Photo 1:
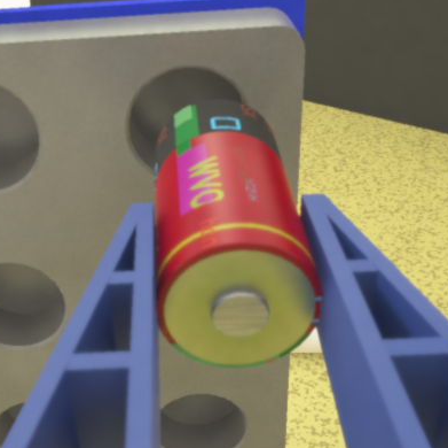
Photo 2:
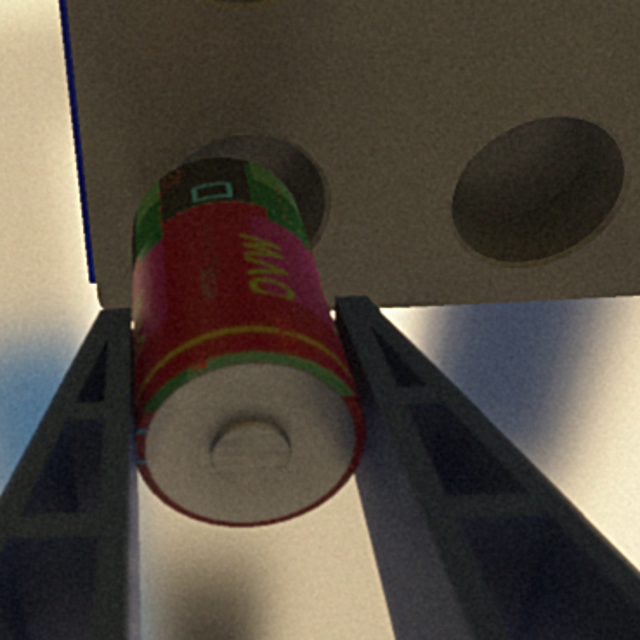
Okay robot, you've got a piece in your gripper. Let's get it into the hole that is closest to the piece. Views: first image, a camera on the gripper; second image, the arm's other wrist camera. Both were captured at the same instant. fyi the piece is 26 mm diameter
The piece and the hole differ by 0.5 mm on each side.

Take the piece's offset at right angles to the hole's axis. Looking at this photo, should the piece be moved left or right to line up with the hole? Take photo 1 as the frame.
It should be moved left.
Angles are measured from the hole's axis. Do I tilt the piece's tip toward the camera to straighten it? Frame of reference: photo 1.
No.
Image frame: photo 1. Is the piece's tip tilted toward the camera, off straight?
Yes.
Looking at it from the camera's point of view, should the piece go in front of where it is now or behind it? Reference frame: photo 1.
front
